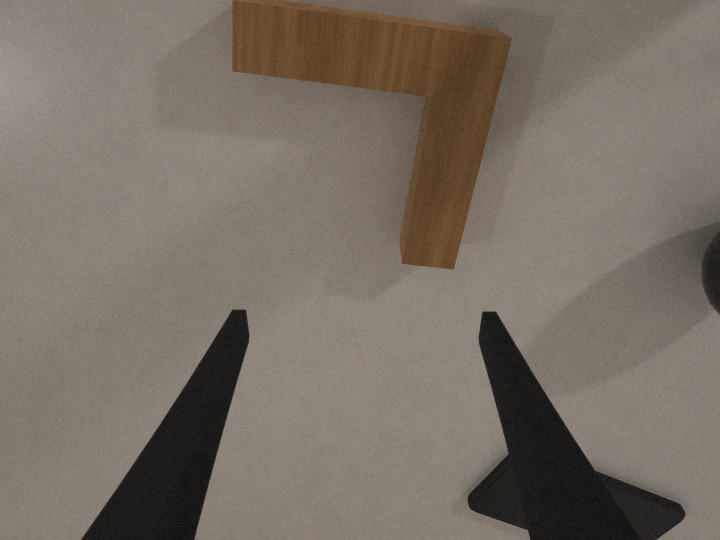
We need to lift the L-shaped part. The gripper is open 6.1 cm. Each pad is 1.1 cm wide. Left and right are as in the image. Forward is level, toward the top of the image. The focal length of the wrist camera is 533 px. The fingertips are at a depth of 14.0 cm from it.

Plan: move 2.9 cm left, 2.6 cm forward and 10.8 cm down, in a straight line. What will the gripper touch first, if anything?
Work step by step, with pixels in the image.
Path of the gripper's tip: [363, 324] to [295, 113]
Height above the table: 14.3 cm to 3.5 cm
Nothing is in the way.
Answer: Nothing

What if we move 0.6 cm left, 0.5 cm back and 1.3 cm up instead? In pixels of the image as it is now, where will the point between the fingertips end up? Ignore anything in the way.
[338, 374]

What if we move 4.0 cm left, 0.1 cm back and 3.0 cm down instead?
[235, 268]

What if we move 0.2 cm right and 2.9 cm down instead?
[372, 267]

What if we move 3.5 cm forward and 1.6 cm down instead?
[364, 175]
